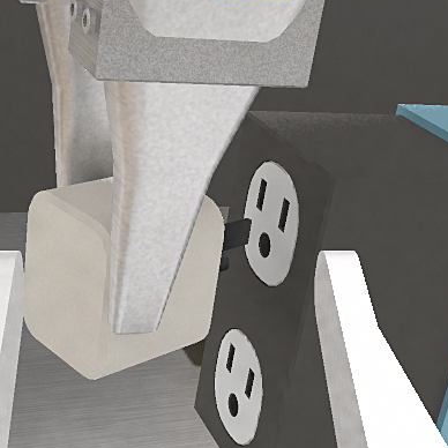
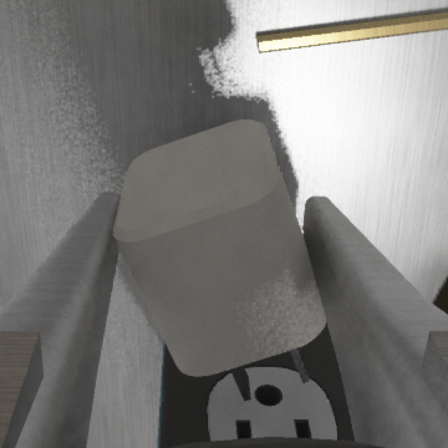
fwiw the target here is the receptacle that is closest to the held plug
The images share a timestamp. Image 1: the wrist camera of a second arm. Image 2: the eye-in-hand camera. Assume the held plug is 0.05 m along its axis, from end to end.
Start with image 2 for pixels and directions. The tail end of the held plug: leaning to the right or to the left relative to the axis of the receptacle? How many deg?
left, 22 degrees
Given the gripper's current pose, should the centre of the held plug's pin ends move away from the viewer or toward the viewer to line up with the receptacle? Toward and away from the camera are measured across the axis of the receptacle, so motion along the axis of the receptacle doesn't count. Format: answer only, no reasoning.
toward
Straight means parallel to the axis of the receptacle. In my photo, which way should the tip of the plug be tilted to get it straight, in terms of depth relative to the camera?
Toward the camera
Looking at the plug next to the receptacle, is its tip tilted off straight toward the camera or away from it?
Its tip is tilted off away from the camera.
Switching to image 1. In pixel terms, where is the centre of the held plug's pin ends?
x=227, y=239
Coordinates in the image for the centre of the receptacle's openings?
x=268, y=223
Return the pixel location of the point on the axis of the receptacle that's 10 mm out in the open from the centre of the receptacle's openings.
x=232, y=224
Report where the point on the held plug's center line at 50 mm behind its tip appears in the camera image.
x=62, y=286
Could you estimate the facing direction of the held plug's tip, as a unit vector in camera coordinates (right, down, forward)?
[0.76, -0.20, 0.62]
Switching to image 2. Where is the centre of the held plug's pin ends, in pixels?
x=272, y=364
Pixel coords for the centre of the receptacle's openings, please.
x=271, y=415
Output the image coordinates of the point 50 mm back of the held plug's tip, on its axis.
x=193, y=169
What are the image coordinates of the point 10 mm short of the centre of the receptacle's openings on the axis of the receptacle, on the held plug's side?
x=275, y=380
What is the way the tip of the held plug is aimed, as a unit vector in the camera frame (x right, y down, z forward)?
[0.32, 0.86, 0.39]
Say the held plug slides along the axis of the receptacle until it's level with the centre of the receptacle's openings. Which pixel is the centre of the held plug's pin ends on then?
x=269, y=401
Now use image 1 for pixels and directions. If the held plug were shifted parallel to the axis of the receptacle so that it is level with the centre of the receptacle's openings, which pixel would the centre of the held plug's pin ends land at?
x=265, y=238
